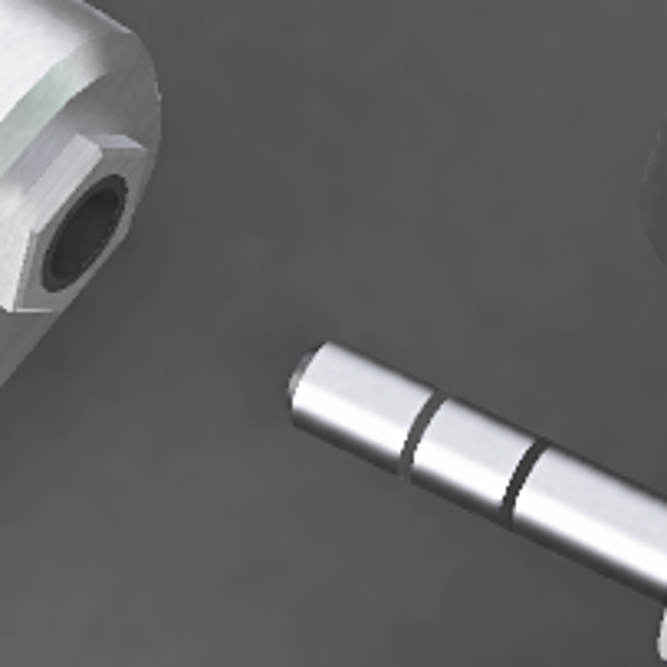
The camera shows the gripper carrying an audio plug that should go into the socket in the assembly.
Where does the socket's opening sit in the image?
(83, 233)
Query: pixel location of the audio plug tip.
(303, 377)
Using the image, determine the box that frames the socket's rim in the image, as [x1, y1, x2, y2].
[50, 187, 117, 278]
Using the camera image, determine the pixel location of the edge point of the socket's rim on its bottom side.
(54, 277)
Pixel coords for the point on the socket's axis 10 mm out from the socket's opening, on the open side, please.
(203, 309)
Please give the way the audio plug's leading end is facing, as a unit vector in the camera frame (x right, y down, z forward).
[-0.89, -0.40, 0.24]
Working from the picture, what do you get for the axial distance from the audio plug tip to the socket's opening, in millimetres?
18.1
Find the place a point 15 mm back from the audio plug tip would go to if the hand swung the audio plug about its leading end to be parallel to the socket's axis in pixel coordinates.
(487, 495)
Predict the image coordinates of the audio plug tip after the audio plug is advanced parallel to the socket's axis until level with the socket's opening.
(86, 238)
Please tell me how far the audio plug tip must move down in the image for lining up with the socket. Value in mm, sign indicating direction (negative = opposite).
-0.2
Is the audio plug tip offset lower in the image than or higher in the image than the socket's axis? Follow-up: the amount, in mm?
0.2 mm lower
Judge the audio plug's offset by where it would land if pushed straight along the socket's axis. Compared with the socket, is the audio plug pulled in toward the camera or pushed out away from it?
Pushed out
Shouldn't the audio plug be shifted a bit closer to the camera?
Yes
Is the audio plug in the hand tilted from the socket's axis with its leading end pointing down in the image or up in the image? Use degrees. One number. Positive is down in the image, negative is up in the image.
7
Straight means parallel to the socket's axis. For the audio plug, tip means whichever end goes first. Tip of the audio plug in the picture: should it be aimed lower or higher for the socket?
higher
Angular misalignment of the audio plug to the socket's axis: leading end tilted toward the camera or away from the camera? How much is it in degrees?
2 degrees toward
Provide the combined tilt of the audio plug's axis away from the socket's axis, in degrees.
7
